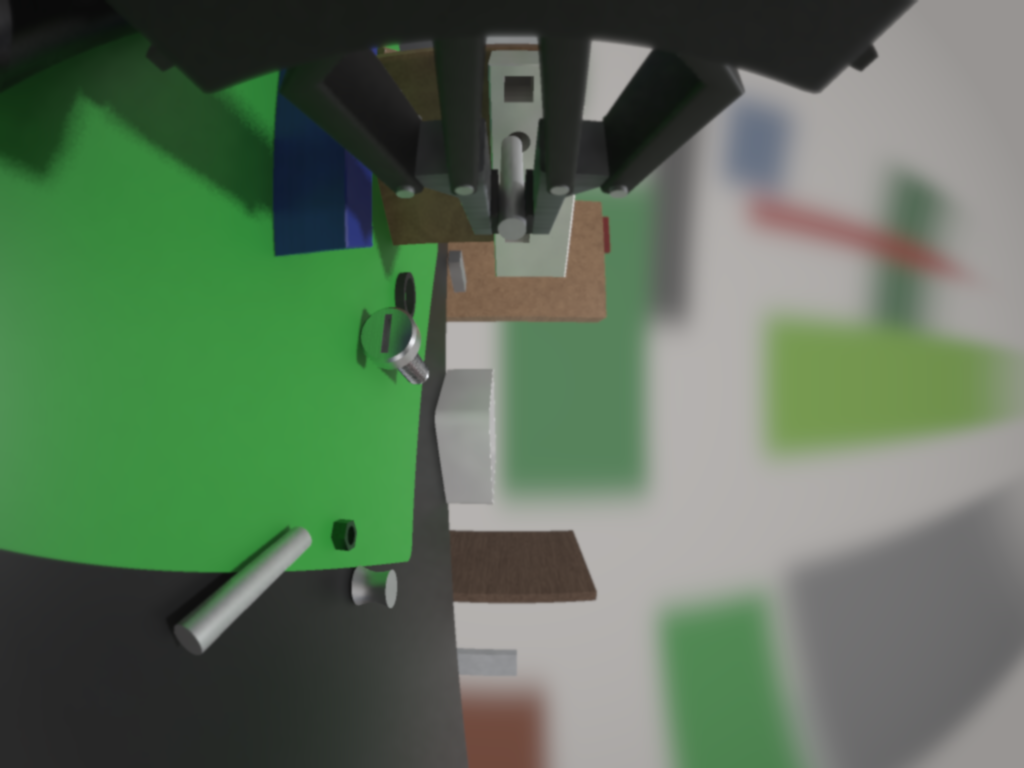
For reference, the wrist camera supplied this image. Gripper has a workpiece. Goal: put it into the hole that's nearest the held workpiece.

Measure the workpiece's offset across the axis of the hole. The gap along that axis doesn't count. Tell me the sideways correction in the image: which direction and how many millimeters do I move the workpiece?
Right, 3 mm
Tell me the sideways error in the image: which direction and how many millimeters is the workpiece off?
Left, 3 mm
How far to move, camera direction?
1 mm away from the camera.
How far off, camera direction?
1 mm too close to the camera.
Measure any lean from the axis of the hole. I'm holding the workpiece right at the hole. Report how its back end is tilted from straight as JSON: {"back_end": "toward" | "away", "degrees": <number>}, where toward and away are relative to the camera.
{"back_end": "away", "degrees": 2}
